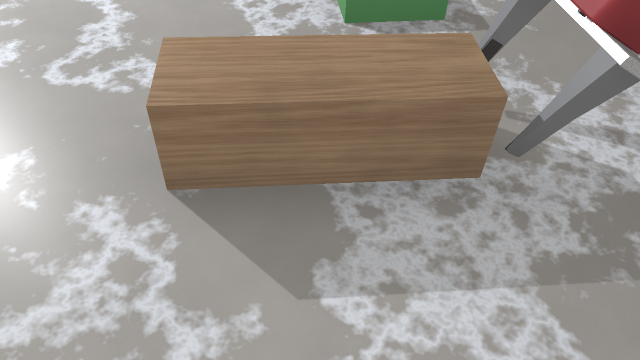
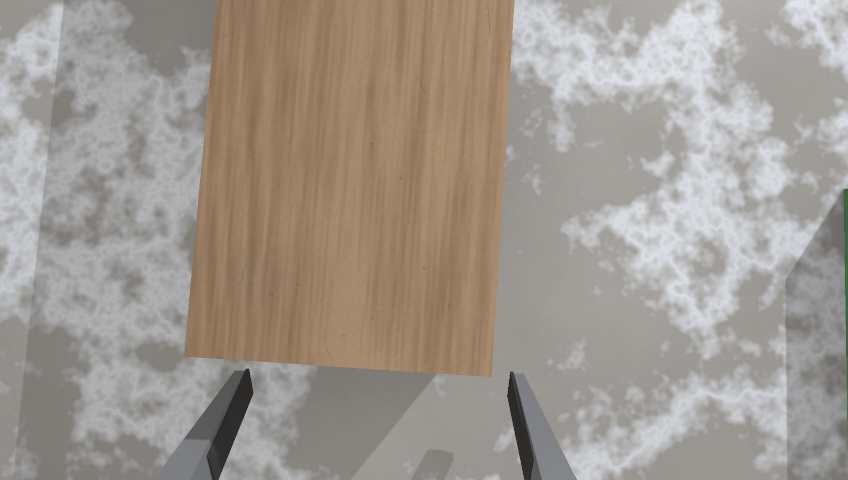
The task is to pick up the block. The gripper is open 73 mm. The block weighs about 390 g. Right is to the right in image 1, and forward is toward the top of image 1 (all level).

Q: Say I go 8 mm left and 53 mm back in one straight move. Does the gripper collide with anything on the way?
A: Yes
